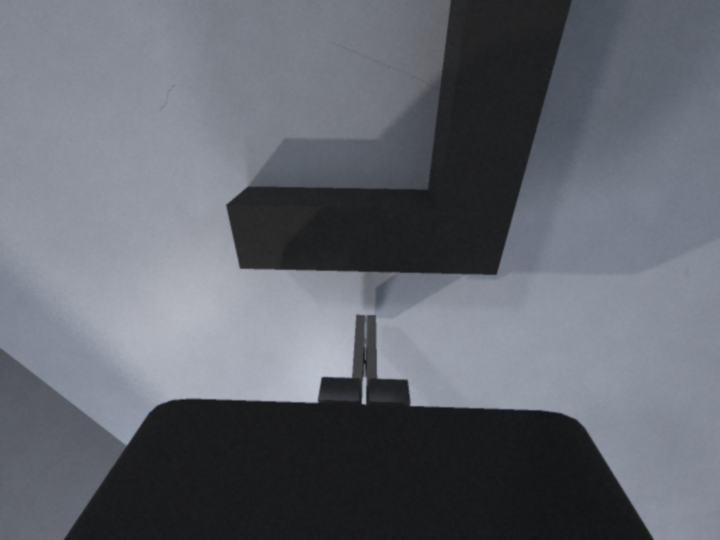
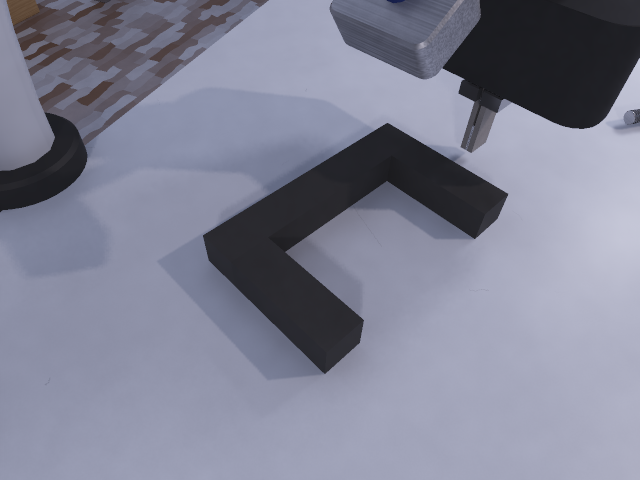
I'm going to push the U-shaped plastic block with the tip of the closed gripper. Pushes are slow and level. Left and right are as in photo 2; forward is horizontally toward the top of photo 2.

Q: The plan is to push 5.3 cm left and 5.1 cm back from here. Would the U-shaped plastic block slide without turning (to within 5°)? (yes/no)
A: yes
